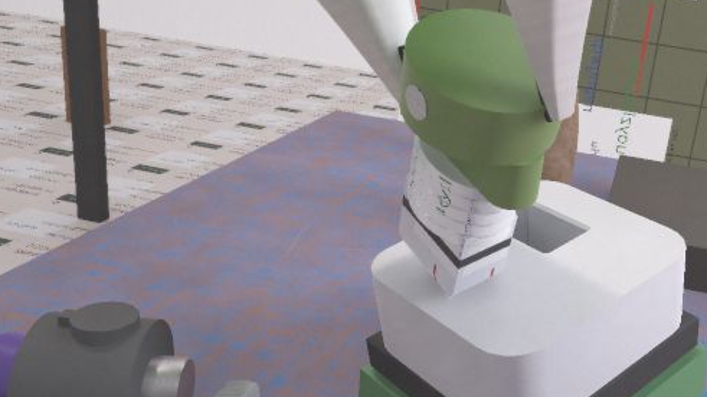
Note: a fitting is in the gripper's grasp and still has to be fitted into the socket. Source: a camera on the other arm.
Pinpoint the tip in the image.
[448, 259]

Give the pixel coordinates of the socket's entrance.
[535, 224]

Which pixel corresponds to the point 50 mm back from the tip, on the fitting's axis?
[479, 110]

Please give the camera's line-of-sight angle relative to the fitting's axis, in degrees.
41.2°

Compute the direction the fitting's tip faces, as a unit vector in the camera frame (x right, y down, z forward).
[-0.20, 0.69, 0.70]

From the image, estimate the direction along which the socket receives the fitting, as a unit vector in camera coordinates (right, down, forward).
[0.05, 0.87, 0.50]

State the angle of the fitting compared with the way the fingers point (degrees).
39.4°

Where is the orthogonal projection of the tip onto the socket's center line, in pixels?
[534, 212]

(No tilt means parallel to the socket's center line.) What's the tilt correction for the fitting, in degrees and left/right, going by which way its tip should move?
13.0° right

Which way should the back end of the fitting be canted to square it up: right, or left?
It should be canted left.

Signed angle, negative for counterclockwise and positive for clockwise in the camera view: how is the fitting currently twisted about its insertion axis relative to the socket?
3.5°

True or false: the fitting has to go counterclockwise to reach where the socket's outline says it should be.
True.

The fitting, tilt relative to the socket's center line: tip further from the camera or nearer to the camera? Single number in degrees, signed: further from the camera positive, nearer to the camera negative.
+16.7

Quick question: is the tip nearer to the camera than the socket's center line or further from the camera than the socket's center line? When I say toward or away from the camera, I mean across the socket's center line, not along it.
Nearer
